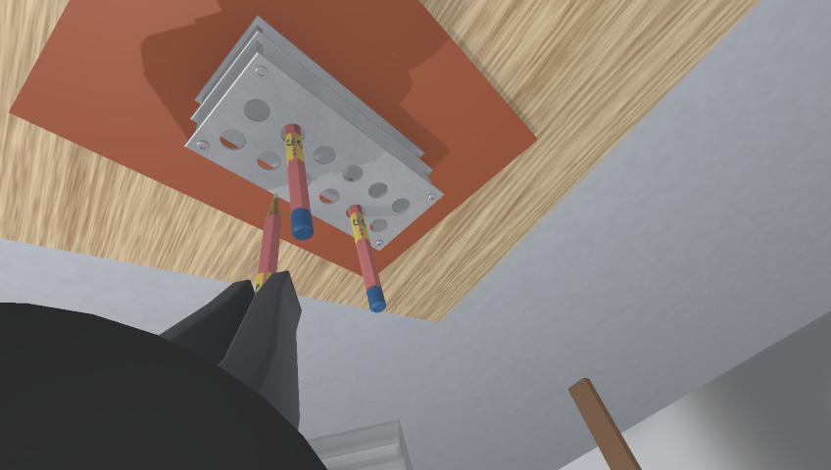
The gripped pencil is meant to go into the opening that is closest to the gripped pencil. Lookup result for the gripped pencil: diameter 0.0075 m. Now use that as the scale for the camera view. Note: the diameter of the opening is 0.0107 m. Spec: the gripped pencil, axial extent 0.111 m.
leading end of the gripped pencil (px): (276, 193)
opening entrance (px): (268, 160)
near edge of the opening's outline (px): (268, 151)
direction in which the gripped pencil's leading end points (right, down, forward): [-0.15, -0.71, 0.69]
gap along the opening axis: 22.7 mm
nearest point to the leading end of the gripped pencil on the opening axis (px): (269, 190)
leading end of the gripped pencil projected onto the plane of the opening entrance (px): (275, 164)
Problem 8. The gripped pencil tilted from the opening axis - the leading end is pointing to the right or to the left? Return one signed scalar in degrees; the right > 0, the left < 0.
5
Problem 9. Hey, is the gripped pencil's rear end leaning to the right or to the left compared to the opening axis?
left
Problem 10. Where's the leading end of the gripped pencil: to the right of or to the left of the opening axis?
right
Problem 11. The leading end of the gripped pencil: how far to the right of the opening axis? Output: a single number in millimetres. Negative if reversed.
2.7
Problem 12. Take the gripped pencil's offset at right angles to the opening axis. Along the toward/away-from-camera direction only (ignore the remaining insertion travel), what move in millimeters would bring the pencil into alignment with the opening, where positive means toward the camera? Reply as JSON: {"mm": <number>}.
{"mm": 1.7}
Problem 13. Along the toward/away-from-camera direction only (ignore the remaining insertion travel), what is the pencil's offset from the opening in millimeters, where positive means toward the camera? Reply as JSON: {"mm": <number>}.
{"mm": -1.7}
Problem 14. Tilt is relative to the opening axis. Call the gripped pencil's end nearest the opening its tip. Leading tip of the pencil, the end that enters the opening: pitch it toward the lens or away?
Away
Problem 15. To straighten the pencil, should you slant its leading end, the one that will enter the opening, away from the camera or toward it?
away
